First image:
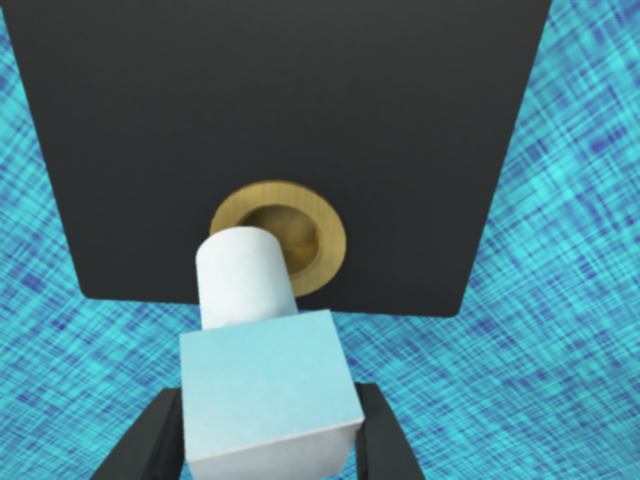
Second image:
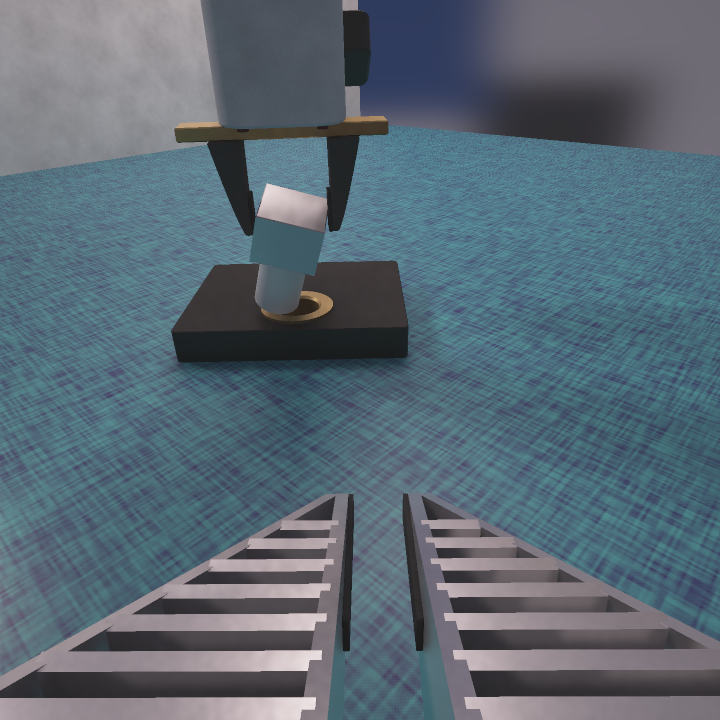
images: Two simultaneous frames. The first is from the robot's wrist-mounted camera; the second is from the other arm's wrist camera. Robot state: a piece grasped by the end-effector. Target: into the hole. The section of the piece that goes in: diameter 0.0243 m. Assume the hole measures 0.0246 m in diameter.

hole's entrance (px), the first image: [277, 245]
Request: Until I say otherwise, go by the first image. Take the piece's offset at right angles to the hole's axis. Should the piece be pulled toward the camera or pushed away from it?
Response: pulled
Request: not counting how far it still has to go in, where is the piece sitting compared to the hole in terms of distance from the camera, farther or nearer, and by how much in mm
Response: farther, 3.8 mm
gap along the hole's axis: 4.6 mm
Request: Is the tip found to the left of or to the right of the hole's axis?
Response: left
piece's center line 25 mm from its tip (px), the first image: [252, 330]
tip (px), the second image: [276, 299]
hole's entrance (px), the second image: [297, 305]
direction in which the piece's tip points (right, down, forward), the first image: [-0.25, -0.71, 0.65]
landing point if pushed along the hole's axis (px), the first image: [242, 248]
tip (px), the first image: [239, 256]
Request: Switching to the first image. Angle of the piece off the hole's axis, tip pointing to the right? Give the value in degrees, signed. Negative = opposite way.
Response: -18
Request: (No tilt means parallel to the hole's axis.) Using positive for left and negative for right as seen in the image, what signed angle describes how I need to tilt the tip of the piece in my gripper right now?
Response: -18°
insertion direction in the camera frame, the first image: [0.01, -0.52, 0.85]
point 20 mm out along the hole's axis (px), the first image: [271, 286]
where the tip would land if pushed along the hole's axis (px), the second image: [277, 306]
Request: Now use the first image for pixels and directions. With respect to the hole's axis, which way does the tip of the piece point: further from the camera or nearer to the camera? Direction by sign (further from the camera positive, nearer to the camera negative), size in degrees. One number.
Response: -12
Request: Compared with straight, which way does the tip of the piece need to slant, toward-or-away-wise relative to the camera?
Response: Away from the camera
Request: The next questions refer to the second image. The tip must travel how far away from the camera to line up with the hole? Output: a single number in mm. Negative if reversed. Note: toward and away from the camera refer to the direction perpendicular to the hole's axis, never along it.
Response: 0.1
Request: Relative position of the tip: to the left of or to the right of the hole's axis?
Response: left
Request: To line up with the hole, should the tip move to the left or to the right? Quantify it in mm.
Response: 10.8 mm right
